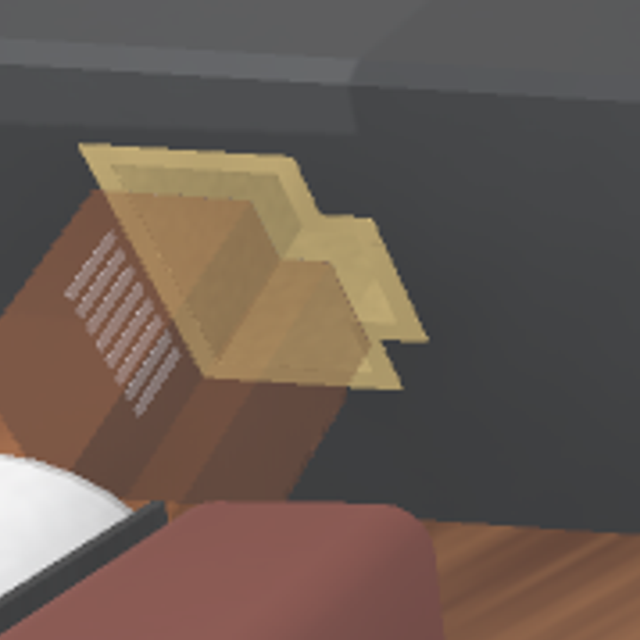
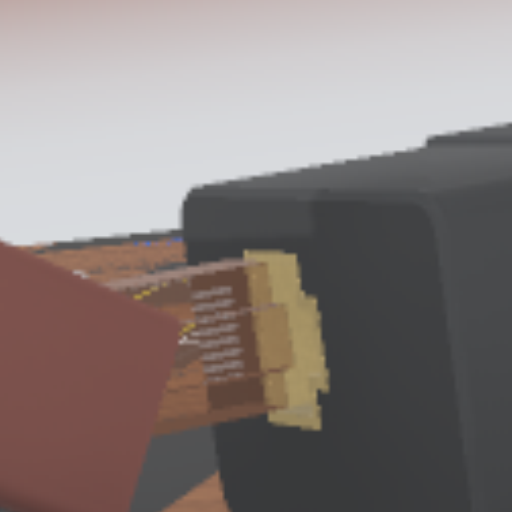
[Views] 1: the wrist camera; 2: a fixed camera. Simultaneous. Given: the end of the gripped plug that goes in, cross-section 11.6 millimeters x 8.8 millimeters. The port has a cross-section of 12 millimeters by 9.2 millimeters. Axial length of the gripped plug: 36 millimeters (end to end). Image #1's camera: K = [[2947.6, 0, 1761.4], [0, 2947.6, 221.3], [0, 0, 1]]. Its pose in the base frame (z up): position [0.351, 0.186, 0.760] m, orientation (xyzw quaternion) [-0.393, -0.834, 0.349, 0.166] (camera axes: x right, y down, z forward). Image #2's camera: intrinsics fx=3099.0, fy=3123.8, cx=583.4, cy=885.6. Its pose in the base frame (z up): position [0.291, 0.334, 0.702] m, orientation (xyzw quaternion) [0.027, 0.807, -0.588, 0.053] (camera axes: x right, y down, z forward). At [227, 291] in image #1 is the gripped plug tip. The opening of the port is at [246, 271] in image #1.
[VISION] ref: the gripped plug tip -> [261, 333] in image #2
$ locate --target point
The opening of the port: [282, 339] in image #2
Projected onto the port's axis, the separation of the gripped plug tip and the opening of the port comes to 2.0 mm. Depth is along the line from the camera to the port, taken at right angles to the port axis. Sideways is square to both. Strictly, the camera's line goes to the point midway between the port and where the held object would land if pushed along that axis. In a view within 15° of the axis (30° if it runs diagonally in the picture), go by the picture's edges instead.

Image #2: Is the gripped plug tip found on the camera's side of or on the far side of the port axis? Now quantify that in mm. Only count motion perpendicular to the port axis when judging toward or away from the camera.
0.6 mm to the camera's side
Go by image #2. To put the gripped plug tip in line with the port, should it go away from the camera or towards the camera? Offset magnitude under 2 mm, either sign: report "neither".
neither
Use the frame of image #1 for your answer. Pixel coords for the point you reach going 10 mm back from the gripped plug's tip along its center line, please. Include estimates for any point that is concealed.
[108, 473]
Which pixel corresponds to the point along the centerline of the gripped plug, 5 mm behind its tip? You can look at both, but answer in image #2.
[205, 344]
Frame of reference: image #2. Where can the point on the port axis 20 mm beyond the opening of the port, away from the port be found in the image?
[58, 385]
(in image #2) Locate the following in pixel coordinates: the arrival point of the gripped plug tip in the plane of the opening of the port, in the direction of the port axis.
[283, 328]
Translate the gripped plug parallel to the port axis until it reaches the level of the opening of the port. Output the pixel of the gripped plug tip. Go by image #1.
[249, 256]
